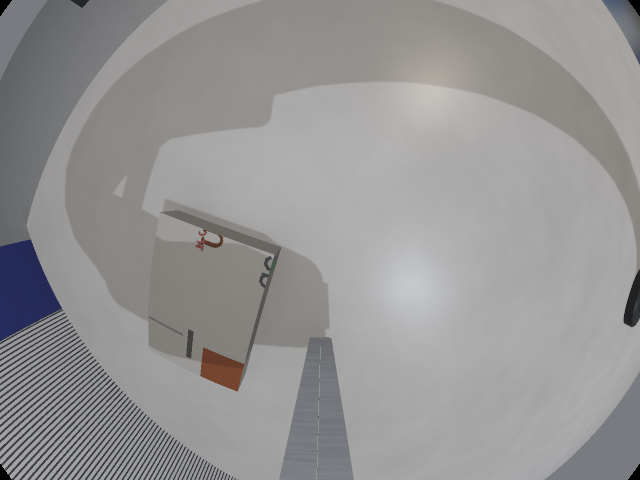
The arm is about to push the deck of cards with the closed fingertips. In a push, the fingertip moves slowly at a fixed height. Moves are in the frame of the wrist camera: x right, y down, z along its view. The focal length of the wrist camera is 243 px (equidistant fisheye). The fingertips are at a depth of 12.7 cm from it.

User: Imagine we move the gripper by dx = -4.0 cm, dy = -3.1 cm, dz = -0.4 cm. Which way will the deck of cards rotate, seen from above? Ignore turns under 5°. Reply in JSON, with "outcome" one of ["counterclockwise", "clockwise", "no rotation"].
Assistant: {"outcome": "counterclockwise"}

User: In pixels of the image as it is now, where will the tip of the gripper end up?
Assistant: (245, 291)

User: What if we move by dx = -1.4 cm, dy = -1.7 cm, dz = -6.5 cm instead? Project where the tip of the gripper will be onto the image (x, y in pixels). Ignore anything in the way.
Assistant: (271, 379)
